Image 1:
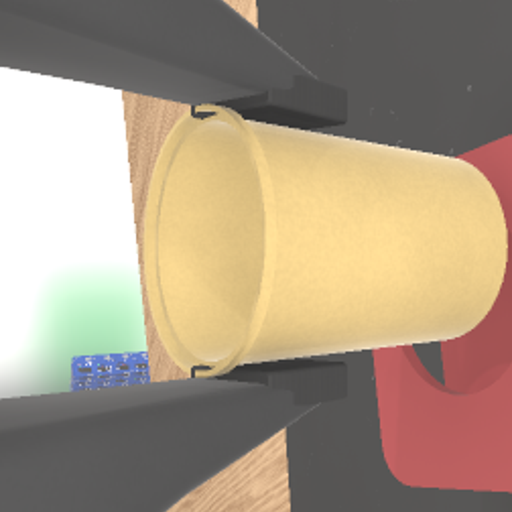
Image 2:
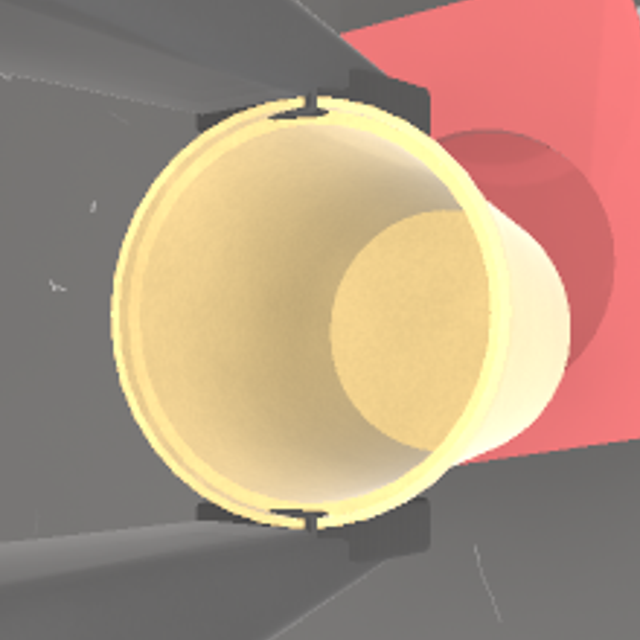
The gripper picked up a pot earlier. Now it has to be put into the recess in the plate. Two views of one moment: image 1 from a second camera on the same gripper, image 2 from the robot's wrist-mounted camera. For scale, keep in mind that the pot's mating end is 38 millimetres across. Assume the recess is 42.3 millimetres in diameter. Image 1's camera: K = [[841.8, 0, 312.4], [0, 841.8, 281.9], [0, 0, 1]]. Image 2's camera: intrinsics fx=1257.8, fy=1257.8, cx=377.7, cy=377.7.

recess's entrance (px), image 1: (453, 297)
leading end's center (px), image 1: (439, 248)
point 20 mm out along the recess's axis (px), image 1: (381, 298)
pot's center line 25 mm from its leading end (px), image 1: (342, 245)
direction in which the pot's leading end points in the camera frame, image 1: [0.83, 0.00, 0.56]
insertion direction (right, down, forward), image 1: [0.83, 0.00, 0.56]
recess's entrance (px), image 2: (477, 266)
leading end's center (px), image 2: (444, 331)
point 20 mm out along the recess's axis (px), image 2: (440, 254)
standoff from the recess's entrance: 7.0 mm
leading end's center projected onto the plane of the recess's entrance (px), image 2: (457, 332)
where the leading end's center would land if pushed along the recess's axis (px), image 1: (463, 249)
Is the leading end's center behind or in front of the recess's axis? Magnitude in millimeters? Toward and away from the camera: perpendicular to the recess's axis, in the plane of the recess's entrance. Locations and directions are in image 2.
0.7 mm behind
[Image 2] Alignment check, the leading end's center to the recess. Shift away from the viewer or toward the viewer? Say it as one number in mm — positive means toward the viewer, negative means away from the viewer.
0.7
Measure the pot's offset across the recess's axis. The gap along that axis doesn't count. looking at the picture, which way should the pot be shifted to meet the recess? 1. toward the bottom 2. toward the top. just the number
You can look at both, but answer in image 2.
2
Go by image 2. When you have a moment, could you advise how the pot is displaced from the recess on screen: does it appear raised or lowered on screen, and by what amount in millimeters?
Lowered, 10.7 mm
